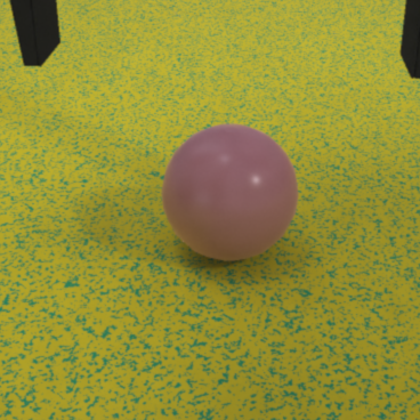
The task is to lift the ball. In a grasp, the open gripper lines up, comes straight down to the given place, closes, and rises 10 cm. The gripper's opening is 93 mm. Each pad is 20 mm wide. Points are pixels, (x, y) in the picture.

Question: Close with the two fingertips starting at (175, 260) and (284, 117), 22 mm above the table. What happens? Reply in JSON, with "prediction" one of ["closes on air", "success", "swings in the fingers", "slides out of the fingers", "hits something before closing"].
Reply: {"prediction": "success"}
